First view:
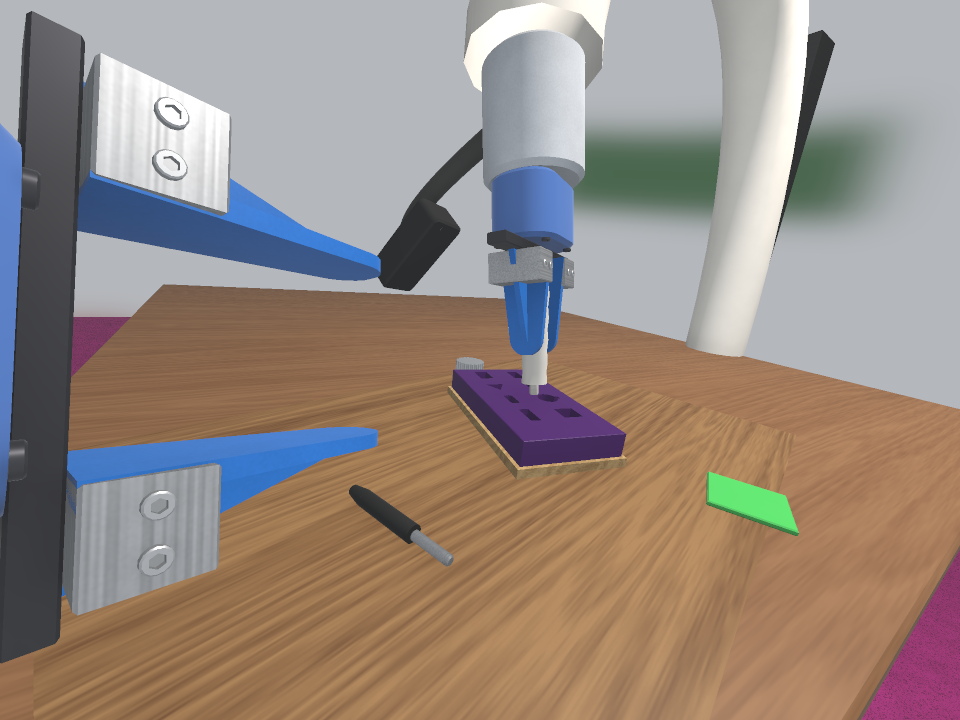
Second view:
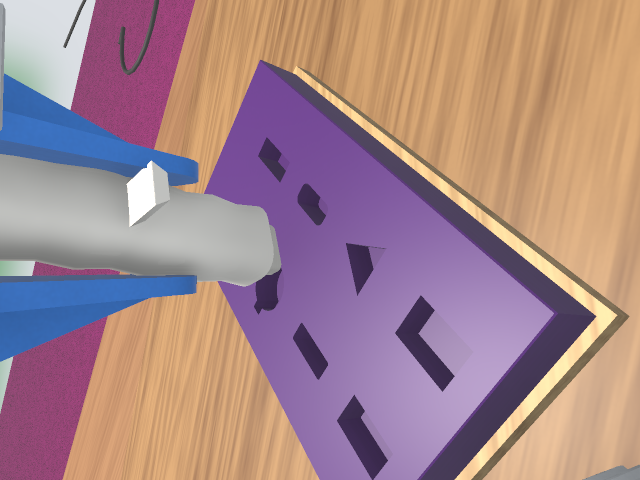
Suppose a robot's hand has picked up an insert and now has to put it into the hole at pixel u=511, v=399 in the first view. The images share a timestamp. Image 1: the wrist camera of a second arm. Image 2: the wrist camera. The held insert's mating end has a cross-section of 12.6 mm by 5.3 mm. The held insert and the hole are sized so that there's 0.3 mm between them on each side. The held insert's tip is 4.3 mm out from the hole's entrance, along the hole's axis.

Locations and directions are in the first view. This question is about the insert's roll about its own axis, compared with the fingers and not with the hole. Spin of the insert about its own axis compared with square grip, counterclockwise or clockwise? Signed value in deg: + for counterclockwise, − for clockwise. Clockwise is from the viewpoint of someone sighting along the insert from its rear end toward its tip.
22
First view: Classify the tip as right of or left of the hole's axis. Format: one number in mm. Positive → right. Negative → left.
13.1
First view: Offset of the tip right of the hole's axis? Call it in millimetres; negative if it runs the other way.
13.1
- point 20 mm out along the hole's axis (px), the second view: (240, 187)
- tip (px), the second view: (271, 250)
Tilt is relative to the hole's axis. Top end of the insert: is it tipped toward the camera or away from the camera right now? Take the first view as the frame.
away
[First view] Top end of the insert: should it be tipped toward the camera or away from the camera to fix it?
toward
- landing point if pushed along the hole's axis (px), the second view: (285, 252)
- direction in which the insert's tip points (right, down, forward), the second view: [0.68, 0.14, 0.72]
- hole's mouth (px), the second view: (311, 203)
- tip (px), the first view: (534, 392)
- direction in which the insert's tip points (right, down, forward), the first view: [0.01, 0.98, 0.21]
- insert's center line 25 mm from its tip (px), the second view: (183, 234)
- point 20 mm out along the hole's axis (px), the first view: (515, 368)
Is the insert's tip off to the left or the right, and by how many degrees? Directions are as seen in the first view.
The right, 7°
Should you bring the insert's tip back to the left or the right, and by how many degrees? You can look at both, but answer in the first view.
The left, 7°
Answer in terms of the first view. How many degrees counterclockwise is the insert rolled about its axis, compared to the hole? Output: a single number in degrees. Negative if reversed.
-30
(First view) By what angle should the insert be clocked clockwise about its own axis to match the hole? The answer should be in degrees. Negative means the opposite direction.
-30
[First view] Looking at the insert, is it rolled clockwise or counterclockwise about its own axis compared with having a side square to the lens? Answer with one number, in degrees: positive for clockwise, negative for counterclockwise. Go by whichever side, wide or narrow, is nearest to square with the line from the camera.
1
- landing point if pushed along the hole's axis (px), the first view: (533, 398)
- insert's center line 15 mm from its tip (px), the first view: (534, 368)
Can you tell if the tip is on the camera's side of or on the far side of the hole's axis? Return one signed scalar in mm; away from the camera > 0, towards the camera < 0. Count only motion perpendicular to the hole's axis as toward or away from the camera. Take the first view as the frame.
7.0
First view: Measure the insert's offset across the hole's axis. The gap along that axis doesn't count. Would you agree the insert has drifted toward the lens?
No
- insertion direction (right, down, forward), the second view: [0.77, 0.13, 0.63]
